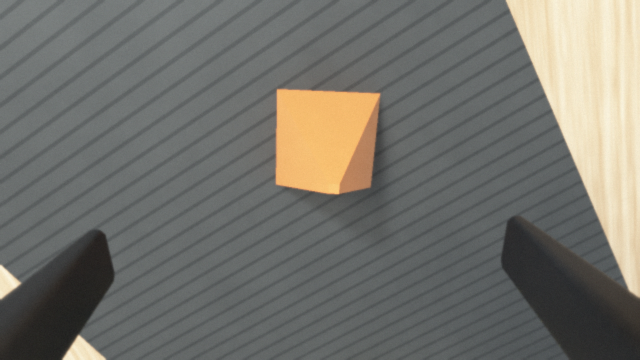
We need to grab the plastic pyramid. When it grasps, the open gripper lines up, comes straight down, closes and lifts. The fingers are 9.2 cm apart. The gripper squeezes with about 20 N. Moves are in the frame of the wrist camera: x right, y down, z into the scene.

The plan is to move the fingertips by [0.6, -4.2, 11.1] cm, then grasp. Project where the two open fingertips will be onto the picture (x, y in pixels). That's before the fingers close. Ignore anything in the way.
[231, 127] and [422, 122]

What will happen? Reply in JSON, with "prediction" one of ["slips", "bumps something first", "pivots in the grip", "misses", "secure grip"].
{"prediction": "misses"}
